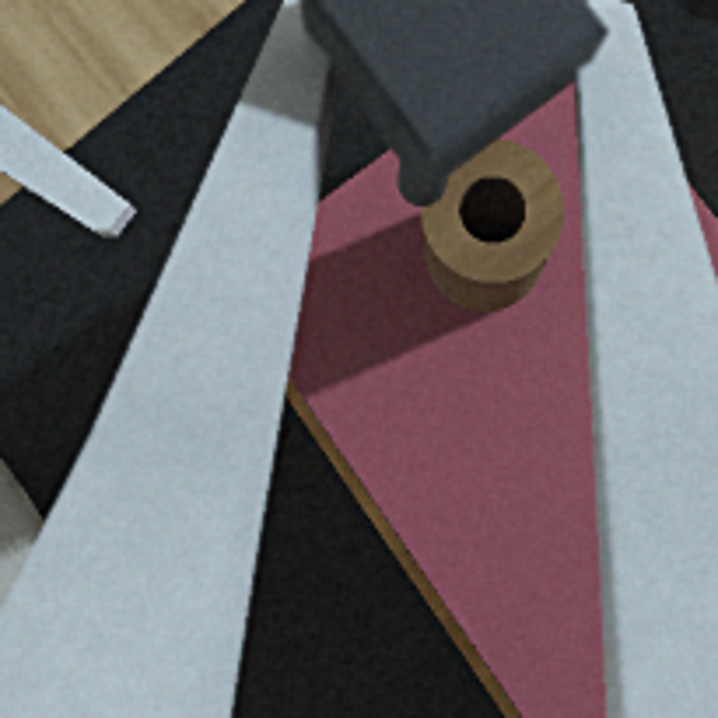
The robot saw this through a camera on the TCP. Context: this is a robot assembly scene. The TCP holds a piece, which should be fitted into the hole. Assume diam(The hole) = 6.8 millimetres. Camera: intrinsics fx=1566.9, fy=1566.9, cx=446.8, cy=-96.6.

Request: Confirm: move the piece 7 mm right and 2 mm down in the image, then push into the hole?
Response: No. Swing the piece's rear end 2° left, pivoting on its tip. Then make that move, and push it straight in.
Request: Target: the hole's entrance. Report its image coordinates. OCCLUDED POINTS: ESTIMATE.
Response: (492, 209)
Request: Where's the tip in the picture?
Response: (422, 182)
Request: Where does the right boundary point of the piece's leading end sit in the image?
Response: (446, 182)
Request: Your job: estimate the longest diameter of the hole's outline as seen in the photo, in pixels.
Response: 68
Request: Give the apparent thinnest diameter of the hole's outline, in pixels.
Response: 66
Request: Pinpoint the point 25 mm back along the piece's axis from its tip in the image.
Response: (429, 138)
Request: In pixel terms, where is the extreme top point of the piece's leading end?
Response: (422, 158)
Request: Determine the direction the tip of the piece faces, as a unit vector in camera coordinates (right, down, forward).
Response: [-0.04, 0.32, 0.95]
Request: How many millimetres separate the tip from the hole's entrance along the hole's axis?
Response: Hard to tell from nearly end-on: probably 0 to 6 mm. A look from the side would help.
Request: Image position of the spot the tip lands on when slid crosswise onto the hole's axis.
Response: (493, 206)
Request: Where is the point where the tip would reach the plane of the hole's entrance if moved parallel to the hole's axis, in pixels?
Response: (422, 186)
